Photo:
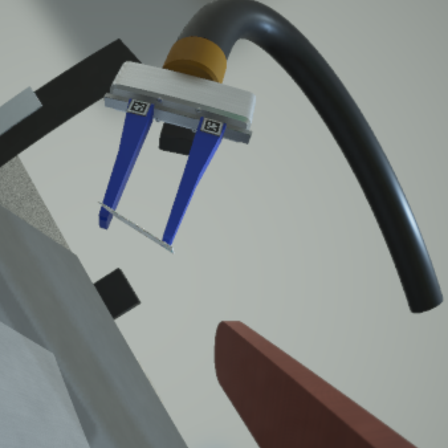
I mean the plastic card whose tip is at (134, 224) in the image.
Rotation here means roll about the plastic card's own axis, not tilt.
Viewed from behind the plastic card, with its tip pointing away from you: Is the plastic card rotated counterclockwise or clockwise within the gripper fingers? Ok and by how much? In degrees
counterclockwise, 16°
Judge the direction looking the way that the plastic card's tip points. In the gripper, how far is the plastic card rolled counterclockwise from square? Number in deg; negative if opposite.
16
